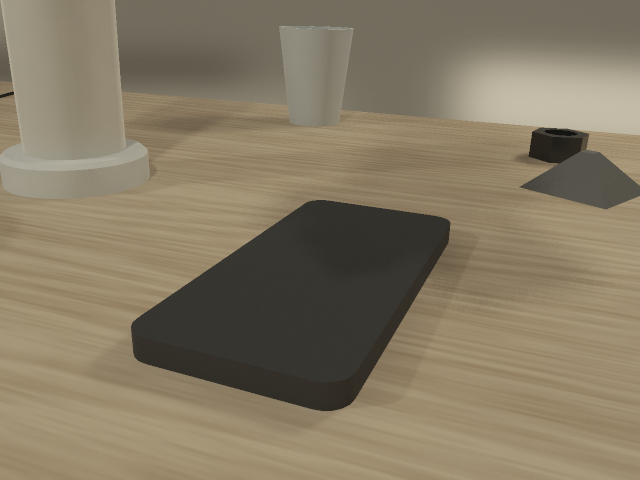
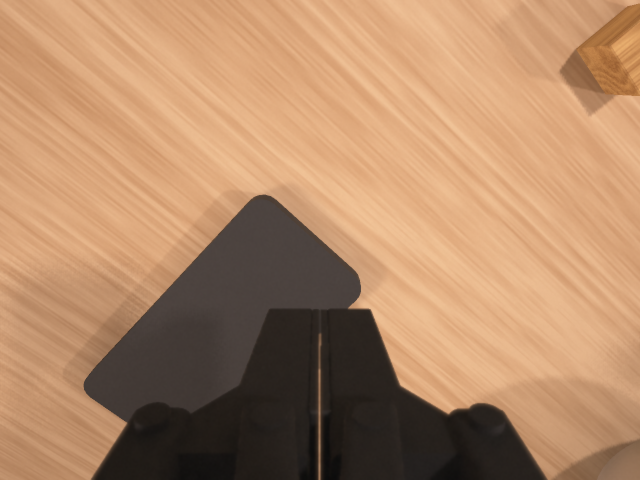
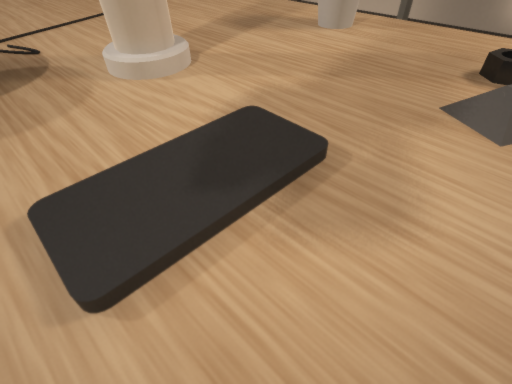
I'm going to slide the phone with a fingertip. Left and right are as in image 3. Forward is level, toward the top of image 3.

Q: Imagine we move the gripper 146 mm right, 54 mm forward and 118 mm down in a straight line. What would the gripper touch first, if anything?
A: Nothing
